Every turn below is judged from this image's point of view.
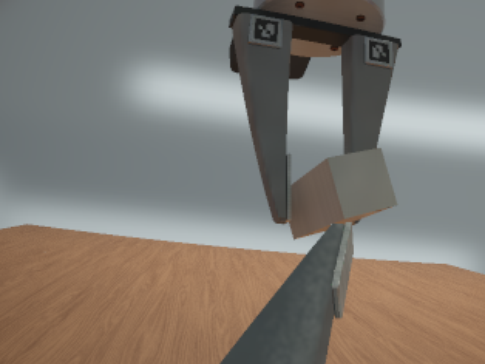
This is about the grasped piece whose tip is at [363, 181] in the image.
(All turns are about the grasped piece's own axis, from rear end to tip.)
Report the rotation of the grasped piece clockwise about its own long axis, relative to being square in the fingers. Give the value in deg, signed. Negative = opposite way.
-15
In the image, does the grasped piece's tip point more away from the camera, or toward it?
Toward
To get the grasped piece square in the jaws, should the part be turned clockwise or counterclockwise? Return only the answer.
Clockwise
